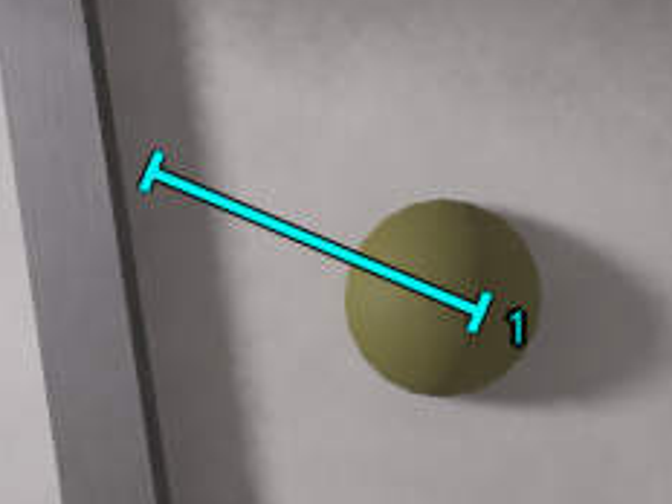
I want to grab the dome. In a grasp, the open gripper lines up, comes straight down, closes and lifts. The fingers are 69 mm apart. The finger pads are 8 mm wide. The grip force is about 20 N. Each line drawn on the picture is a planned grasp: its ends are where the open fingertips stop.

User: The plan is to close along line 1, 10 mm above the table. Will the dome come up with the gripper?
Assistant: No.
